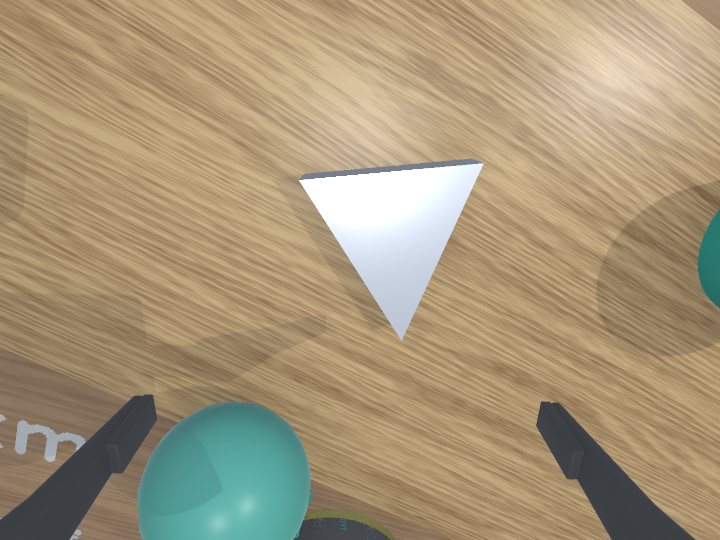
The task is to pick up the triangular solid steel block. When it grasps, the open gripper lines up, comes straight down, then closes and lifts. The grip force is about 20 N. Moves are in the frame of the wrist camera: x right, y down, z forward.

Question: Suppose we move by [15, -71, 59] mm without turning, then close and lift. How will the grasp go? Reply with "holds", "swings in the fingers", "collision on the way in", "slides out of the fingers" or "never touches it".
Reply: holds

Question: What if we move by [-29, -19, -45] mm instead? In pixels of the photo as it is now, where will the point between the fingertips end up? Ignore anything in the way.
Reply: [142, 380]

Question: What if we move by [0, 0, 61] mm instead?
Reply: [352, 358]

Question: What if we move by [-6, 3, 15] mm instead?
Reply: [327, 402]

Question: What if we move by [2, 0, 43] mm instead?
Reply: [357, 369]
